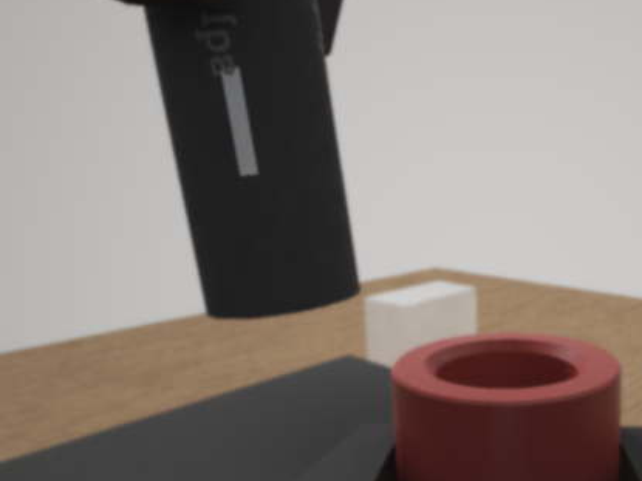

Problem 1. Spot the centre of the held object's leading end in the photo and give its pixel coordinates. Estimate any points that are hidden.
(287, 303)
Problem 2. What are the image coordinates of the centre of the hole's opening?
(506, 360)
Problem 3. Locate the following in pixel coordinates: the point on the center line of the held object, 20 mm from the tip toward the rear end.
(258, 139)
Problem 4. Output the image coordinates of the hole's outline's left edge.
(434, 365)
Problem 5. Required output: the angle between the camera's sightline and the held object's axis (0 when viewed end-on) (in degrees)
81
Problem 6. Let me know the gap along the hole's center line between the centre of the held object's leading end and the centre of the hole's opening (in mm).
10.6
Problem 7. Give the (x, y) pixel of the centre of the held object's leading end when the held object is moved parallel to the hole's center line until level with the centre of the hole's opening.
(294, 383)
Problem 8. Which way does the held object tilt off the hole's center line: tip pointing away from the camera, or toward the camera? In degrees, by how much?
1 degree toward
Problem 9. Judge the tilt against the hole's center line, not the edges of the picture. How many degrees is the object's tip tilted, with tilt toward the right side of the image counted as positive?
5°
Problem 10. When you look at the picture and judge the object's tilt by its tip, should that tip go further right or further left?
The tip should go further left.
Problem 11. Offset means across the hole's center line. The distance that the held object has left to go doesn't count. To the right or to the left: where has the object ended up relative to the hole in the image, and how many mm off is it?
To the left, 28.6 mm
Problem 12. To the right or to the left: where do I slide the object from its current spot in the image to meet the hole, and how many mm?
To the right, 28.6 mm
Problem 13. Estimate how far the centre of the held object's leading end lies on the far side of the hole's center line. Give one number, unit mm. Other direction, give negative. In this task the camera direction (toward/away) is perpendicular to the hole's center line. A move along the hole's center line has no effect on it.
-3.9
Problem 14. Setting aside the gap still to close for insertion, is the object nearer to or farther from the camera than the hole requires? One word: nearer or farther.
nearer
